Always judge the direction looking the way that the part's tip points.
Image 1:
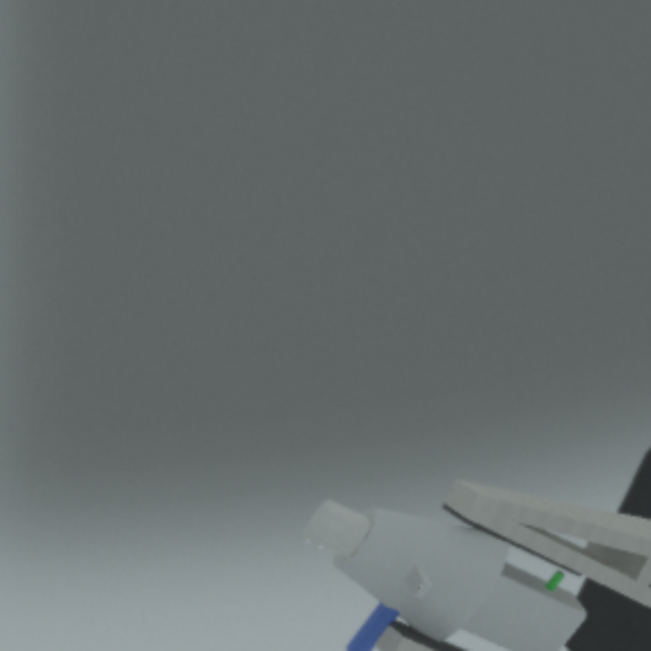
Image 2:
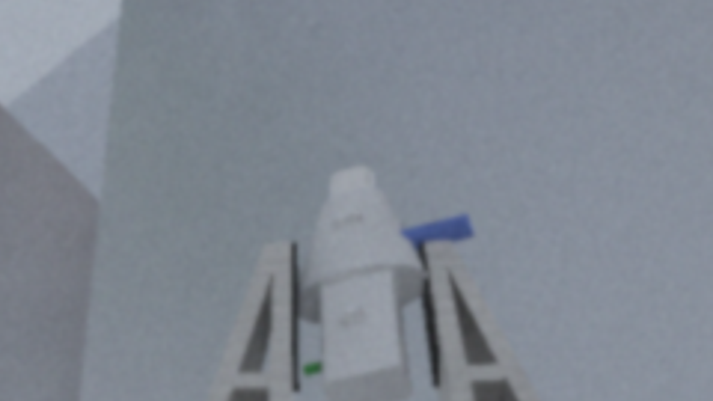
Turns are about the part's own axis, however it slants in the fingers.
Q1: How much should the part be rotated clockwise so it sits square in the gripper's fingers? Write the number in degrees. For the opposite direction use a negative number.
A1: +15.4

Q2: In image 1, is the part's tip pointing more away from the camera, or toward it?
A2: toward
